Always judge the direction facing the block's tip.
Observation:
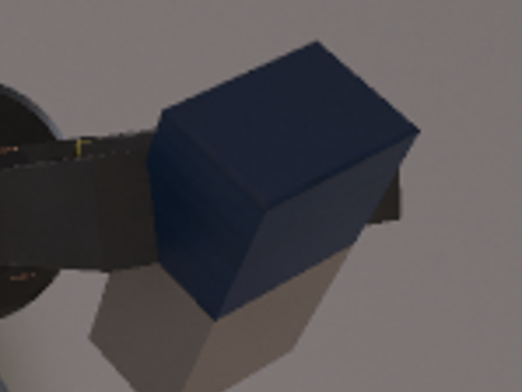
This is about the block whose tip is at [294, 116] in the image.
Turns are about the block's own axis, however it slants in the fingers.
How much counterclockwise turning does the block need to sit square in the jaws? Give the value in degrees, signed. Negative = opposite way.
-17.9
